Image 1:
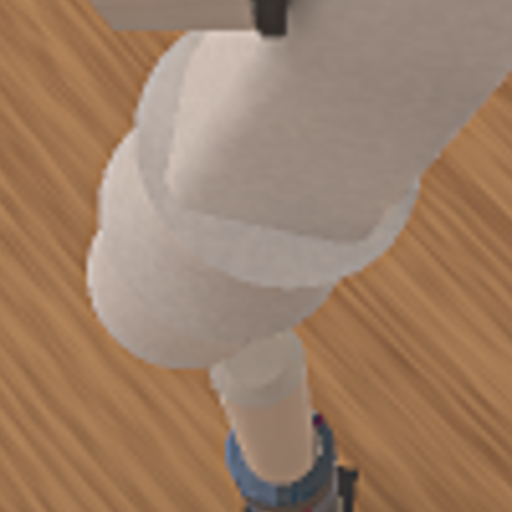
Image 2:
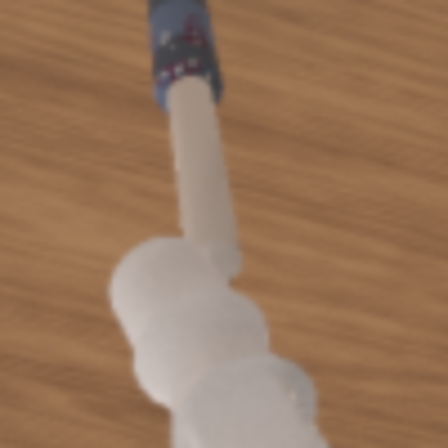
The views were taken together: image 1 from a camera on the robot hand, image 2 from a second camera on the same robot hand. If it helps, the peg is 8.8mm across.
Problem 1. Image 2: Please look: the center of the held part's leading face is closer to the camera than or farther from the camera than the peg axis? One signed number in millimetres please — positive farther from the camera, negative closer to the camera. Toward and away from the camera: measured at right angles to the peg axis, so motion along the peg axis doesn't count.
-2

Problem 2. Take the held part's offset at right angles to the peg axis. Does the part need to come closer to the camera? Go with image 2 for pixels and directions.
No.

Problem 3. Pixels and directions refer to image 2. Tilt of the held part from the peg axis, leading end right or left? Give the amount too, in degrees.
14° left

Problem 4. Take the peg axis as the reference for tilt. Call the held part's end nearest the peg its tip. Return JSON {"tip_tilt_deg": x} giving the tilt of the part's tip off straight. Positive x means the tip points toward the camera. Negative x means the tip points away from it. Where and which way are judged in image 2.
{"tip_tilt_deg": -8}

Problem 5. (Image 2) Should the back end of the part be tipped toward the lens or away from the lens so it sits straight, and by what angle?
Away from the lens, 8°

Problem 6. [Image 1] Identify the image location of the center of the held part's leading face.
(180, 277)

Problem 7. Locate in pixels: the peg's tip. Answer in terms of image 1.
(255, 356)

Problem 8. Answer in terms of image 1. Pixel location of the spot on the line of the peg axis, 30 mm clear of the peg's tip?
(231, 267)

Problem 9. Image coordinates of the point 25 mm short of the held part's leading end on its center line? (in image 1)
(243, 194)

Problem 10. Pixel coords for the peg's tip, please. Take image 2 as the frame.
(215, 270)

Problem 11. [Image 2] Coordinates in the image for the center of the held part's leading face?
(162, 284)

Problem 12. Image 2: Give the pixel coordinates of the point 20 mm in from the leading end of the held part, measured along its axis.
(204, 353)

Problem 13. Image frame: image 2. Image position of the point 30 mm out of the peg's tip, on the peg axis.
(237, 407)

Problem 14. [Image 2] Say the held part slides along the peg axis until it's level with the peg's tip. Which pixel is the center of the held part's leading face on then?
(160, 265)

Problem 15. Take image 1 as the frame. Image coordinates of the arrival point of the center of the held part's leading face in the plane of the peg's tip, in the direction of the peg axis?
(185, 290)

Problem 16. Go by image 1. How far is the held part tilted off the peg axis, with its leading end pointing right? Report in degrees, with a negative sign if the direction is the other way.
-16

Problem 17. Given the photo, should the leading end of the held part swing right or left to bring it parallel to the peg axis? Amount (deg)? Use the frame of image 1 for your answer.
16° right
